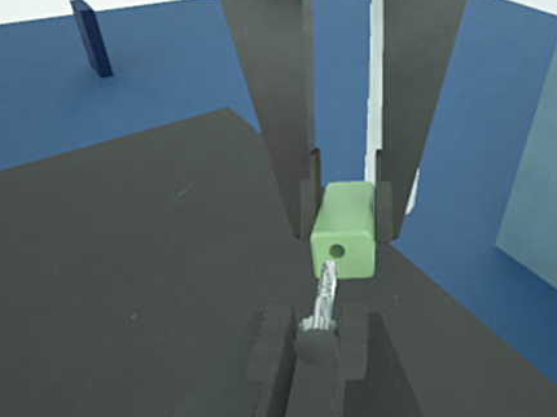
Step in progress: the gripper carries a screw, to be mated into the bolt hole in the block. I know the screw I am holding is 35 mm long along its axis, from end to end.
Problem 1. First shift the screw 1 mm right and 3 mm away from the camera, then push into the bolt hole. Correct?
Yes. It's already straight, so go ahead.
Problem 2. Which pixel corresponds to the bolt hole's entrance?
[336, 251]
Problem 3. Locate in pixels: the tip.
[329, 266]
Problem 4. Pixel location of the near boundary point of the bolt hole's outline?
[338, 244]
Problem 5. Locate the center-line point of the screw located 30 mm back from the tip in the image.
[319, 332]
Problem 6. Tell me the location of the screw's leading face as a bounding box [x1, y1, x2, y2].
[322, 260, 337, 273]
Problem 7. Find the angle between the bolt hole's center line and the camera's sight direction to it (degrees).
30 degrees
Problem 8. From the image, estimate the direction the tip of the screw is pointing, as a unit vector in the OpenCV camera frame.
[0.00, -0.40, 0.92]
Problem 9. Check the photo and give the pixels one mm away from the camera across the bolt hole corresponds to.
2.5
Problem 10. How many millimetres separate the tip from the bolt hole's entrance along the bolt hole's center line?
16 mm
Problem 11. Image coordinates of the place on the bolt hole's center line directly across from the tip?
[332, 276]
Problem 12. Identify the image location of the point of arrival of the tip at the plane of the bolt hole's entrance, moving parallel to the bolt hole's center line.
[334, 242]
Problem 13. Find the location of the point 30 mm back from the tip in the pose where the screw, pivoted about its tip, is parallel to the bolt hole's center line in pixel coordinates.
[317, 329]
